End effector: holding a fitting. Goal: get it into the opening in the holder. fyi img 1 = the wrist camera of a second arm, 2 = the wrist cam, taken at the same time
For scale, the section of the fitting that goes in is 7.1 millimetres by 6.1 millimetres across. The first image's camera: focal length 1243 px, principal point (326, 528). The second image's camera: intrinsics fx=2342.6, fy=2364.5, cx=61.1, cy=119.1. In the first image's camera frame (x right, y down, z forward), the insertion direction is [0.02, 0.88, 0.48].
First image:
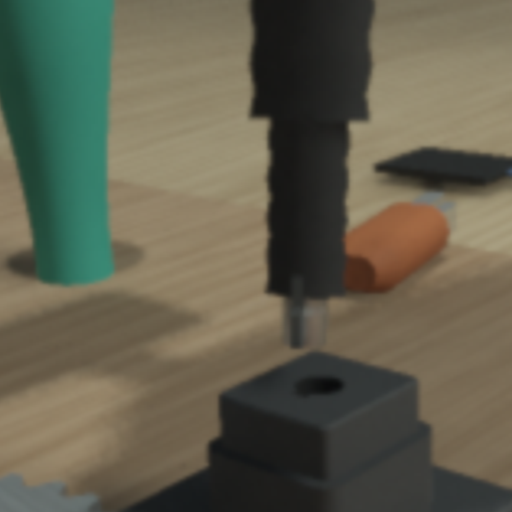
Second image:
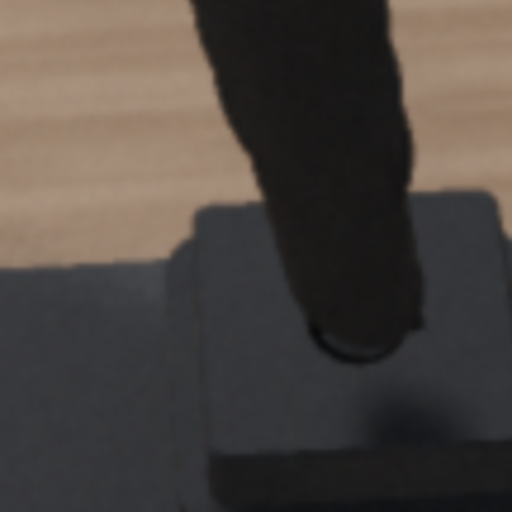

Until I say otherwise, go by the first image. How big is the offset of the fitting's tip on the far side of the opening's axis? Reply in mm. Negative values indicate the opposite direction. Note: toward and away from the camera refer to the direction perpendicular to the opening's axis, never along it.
2

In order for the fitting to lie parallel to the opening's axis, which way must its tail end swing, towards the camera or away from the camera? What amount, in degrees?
9° towards

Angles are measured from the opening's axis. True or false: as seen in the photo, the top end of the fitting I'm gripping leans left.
False

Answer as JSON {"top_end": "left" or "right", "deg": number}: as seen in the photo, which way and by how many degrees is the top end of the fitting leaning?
{"top_end": "right", "deg": 3}

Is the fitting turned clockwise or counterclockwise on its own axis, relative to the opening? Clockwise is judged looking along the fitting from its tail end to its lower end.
counterclockwise
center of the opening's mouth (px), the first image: (319, 385)
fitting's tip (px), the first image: (304, 343)
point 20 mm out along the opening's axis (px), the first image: (315, 240)
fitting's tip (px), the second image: (363, 314)
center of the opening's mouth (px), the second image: (357, 318)
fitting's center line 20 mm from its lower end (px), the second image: (328, 176)
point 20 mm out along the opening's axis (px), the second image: (371, 165)
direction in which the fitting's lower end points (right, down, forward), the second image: [0.21, 0.47, 0.86]
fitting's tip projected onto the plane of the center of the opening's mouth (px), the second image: (359, 352)
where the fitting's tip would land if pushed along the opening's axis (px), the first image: (305, 381)
